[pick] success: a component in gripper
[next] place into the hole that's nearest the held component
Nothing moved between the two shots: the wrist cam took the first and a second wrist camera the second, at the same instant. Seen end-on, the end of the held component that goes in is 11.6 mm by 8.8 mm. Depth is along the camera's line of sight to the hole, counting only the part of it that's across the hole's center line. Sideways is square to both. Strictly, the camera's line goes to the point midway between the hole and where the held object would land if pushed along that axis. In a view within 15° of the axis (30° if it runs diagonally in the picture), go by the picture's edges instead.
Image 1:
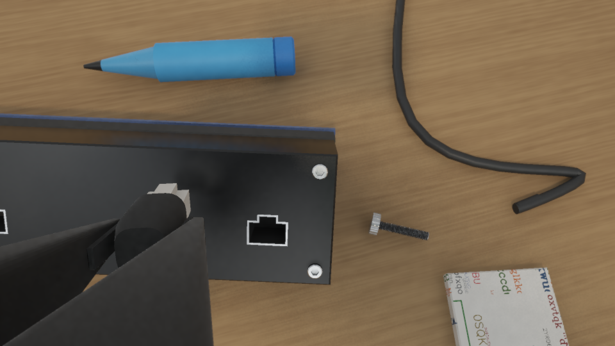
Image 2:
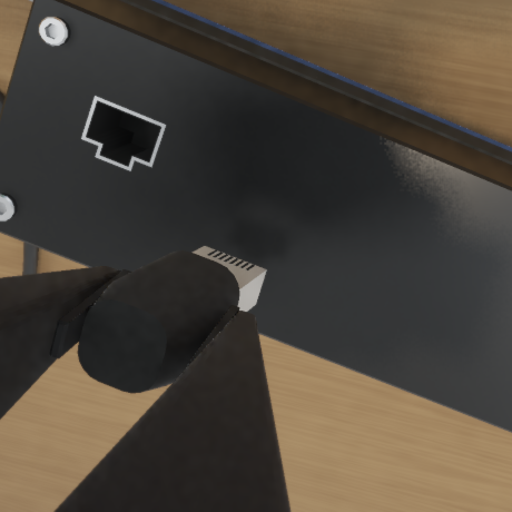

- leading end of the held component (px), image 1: [170, 201]
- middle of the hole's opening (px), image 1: [267, 233]
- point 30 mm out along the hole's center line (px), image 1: [256, 274]
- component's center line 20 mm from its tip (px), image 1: [156, 225]
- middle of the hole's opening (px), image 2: [123, 131]
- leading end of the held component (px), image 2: [230, 274]
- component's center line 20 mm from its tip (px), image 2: [179, 308]
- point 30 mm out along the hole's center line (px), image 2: [41, 160]
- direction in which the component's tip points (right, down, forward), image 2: [0.13, -0.17, 0.98]
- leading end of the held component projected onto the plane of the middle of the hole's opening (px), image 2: [246, 255]
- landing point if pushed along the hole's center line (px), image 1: [180, 190]

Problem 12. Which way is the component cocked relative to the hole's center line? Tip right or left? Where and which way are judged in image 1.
left

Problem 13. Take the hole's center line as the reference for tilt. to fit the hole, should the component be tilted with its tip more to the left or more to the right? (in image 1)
right

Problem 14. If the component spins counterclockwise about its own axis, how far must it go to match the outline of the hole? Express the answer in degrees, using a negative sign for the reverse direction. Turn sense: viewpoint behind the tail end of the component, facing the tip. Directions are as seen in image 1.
-3.5

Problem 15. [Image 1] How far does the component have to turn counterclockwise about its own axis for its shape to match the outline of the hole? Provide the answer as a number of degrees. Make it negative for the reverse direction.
-3.5
